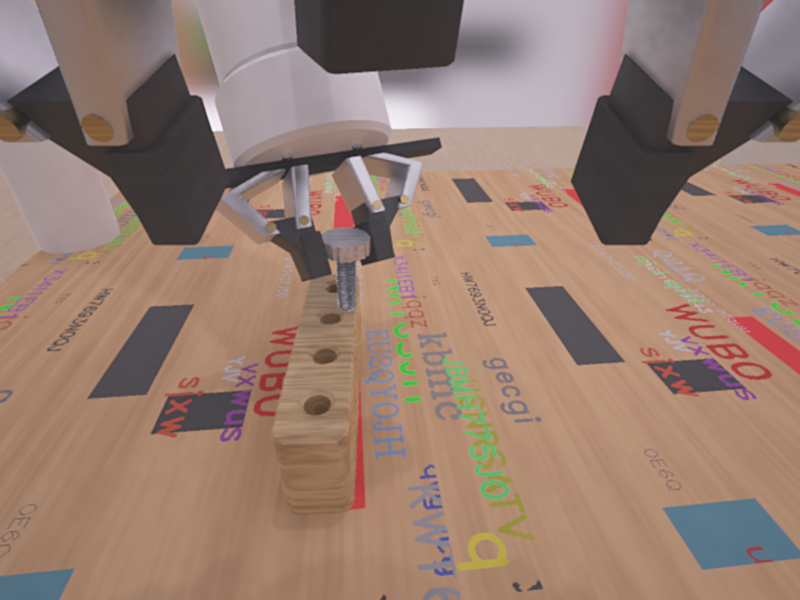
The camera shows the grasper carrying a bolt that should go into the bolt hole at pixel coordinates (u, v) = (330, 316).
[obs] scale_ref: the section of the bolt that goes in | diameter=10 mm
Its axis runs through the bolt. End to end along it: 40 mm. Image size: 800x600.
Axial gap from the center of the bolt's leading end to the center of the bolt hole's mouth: 0.3 mm
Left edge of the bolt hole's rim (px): [319, 317]
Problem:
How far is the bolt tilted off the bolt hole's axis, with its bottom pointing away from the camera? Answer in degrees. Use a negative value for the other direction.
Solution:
-0.7
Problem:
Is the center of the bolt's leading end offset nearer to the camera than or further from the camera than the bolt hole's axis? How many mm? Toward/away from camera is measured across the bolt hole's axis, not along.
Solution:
6.8 mm further
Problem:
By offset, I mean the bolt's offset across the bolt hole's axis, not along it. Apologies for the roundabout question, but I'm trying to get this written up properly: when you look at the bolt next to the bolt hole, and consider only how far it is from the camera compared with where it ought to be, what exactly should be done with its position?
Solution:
Move it closer to the camera
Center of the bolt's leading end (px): [347, 306]
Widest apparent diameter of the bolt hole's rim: 22 px
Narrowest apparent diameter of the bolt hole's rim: 12 px
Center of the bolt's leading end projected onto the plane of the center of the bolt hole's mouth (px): [347, 307]
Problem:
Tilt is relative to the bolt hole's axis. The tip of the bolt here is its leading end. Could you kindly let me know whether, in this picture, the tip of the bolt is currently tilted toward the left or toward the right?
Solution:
The tip is tilted toward the left.
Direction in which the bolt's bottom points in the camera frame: [-0.04, 0.85, 0.53]
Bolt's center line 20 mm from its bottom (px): [346, 273]
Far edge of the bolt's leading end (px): [346, 302]
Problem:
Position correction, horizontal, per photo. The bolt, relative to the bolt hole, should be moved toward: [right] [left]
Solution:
Left
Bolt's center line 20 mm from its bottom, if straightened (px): [344, 273]
